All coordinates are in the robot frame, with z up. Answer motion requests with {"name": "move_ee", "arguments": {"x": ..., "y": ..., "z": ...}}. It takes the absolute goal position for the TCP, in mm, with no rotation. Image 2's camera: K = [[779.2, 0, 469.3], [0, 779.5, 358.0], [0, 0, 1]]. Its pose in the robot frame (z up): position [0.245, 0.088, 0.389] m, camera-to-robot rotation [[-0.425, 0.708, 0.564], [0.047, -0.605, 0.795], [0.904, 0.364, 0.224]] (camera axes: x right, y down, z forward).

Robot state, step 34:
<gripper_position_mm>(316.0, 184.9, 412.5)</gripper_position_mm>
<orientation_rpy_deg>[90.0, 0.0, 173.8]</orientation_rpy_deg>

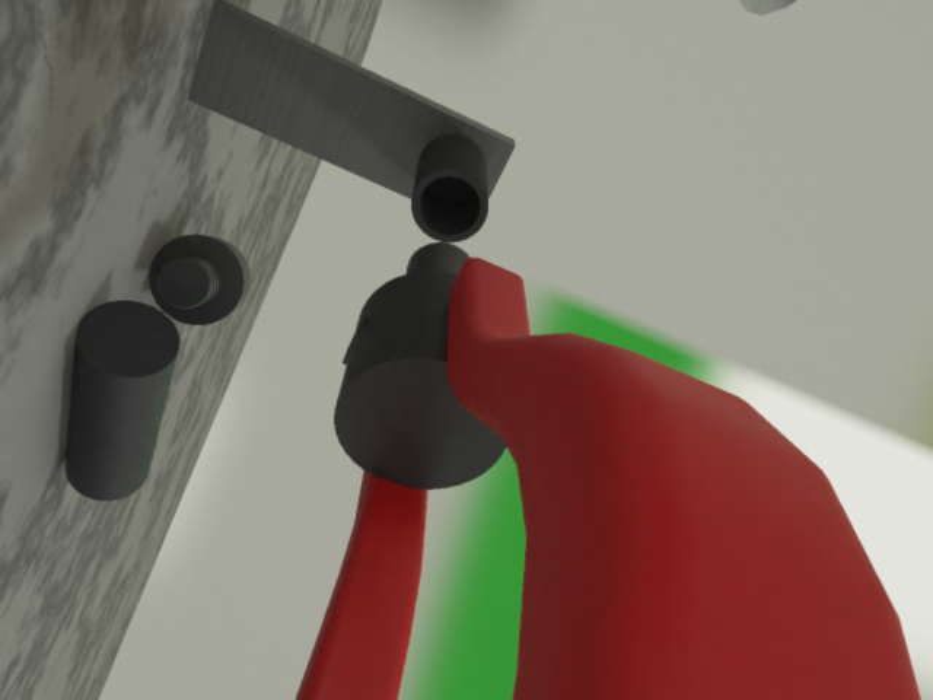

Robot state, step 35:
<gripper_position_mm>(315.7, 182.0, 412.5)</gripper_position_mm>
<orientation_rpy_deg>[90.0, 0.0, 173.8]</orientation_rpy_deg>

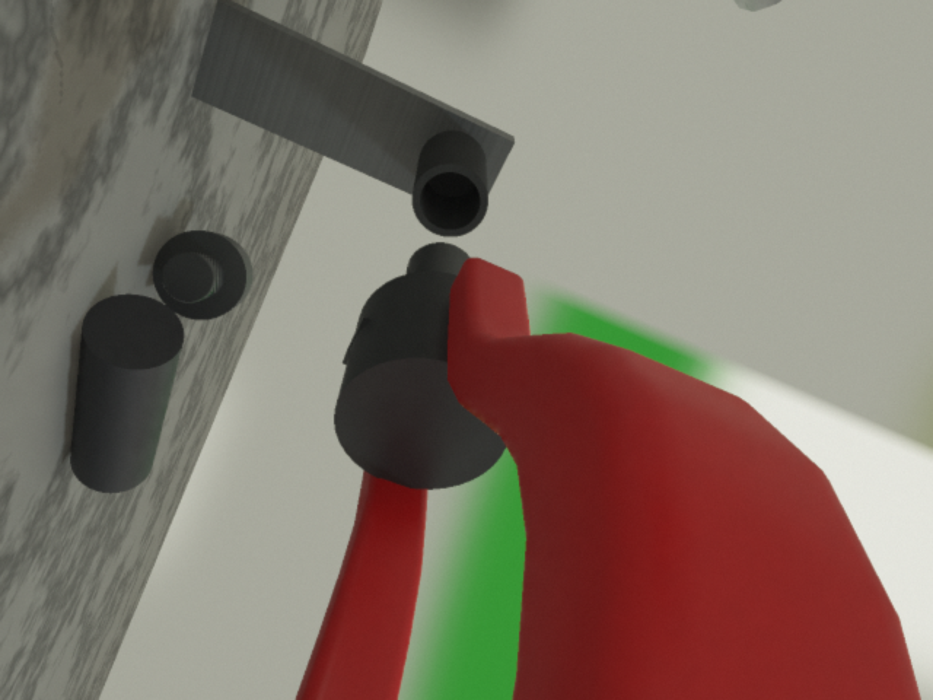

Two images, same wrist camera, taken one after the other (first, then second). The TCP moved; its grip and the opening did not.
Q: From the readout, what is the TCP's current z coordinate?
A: 412.5
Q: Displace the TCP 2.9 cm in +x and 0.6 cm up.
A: {"name": "move_ee", "arguments": {"x": 344.7, "y": 182.0, "z": 418.5}}
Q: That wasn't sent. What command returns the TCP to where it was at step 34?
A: {"name": "move_ee", "arguments": {"x": 316.0, "y": 184.9, "z": 412.5}}
